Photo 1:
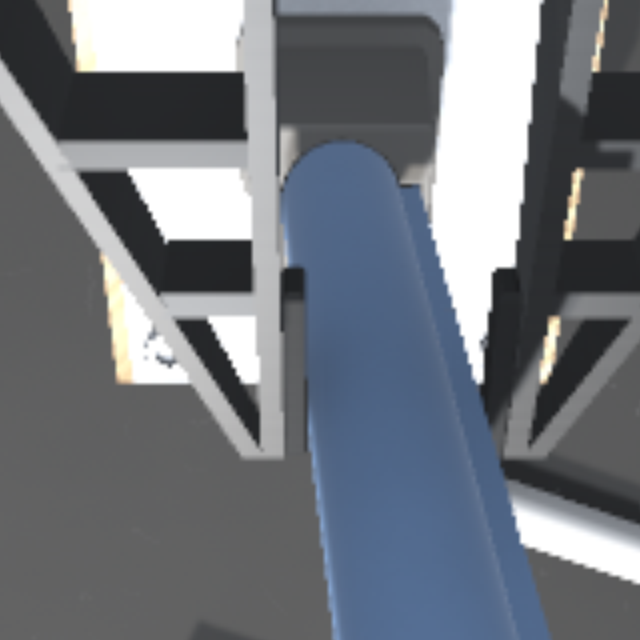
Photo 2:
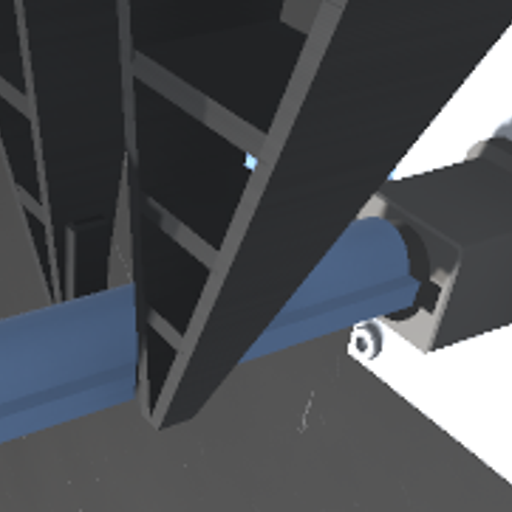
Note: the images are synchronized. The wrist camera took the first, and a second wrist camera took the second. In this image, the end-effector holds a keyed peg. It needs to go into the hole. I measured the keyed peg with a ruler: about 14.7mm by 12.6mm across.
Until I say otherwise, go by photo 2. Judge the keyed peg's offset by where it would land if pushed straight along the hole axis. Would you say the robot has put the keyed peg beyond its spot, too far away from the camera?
No
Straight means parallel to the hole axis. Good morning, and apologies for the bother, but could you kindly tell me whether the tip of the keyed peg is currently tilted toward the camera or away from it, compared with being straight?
Away
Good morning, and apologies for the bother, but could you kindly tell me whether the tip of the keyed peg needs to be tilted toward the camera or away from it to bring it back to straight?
Toward
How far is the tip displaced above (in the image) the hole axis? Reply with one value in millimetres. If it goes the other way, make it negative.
1.6
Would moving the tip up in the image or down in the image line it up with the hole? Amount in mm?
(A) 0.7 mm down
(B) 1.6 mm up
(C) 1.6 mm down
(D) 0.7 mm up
C
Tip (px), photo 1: [340, 203]
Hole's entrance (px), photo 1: [341, 203]
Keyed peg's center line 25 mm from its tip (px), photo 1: [361, 315]
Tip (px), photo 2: [374, 265]
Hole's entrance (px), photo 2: [394, 272]
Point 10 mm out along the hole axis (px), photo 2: [338, 289]
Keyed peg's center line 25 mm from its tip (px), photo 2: [232, 309]
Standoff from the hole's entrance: 4.1 mm
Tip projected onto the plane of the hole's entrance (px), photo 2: [397, 258]
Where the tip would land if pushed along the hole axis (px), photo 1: [339, 185]
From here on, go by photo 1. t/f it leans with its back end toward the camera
true
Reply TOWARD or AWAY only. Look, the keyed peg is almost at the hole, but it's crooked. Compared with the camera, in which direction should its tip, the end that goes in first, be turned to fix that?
TOWARD
